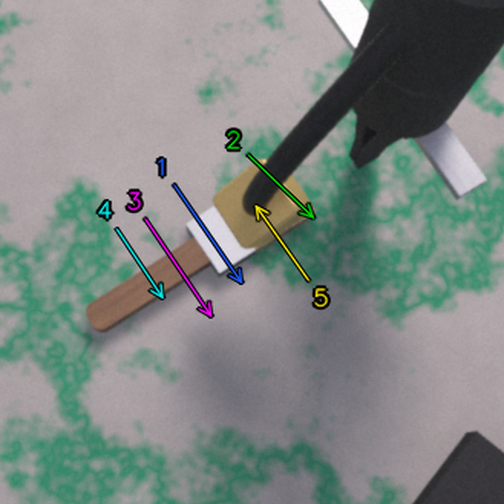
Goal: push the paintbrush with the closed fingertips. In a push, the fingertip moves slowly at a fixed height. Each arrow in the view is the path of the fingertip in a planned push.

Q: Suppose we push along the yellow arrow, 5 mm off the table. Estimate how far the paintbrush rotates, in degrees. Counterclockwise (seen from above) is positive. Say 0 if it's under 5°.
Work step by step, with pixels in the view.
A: The push goes from (308, 280) to (256, 206).
In the view, it goes mostly up.
The center of mass is at (209, 246).
The push's line passes right of the center of mass.
Pushing up, right of the center of mass, turns it counterclockwise.
Answer: 20
